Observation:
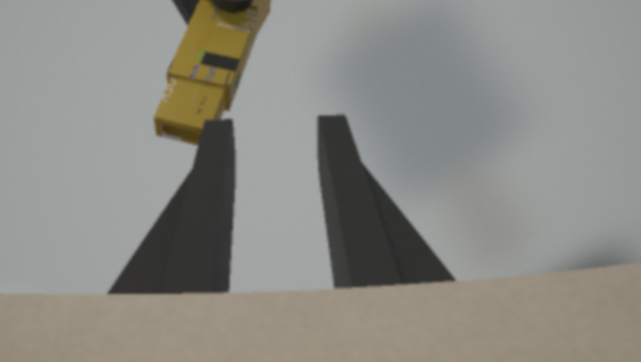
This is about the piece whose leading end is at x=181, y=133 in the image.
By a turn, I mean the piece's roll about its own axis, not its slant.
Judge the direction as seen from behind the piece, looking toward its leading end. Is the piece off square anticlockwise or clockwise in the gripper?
clockwise

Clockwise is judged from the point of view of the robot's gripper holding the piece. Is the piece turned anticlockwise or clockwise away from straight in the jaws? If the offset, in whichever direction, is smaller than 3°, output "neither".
clockwise
